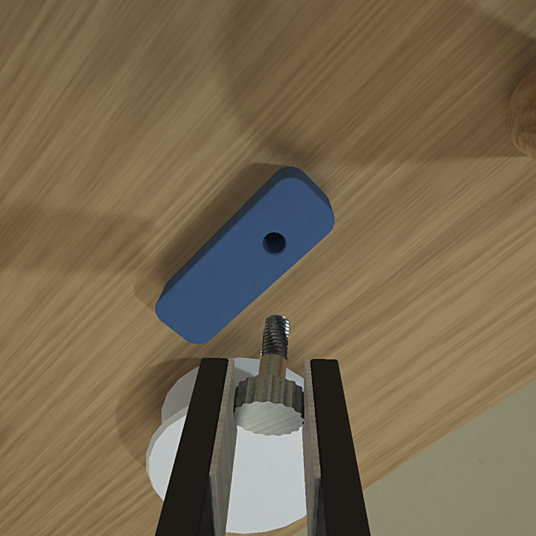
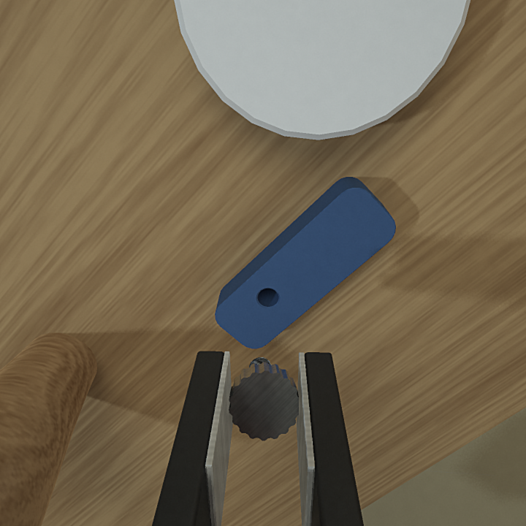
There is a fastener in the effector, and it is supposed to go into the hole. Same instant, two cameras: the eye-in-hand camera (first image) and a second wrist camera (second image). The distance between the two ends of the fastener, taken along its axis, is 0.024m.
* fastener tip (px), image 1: (277, 321)
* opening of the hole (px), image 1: (274, 243)
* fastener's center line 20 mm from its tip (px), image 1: (269, 399)
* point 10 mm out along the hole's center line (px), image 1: (273, 256)
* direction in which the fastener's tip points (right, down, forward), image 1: [0.08, -0.72, 0.69]
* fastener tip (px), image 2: (260, 368)
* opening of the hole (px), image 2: (268, 298)
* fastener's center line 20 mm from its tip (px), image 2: (263, 397)
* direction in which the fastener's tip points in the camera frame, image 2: [-0.05, -0.09, 0.99]
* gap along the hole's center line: 42 mm
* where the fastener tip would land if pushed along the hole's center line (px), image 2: (264, 291)
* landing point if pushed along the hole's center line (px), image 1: (278, 251)
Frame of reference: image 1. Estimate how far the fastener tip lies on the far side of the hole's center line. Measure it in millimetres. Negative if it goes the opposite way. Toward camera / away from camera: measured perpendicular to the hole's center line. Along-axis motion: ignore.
+3
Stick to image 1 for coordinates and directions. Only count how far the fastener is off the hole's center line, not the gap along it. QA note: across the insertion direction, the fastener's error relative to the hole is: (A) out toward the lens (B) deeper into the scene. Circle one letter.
B
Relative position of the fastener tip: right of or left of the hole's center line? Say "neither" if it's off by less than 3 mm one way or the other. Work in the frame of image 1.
neither
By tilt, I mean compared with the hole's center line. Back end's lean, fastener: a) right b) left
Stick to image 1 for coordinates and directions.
b
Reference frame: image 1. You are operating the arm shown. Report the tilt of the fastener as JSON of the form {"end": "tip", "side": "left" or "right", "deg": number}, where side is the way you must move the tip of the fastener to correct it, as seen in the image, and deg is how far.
{"end": "tip", "side": "left", "deg": 3}
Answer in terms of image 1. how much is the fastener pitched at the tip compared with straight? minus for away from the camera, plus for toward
+20°
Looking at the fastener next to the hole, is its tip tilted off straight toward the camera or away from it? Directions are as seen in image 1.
Its tip is tilted off toward the camera.
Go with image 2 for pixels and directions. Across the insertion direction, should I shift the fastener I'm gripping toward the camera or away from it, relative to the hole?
I should shift it away from the camera.
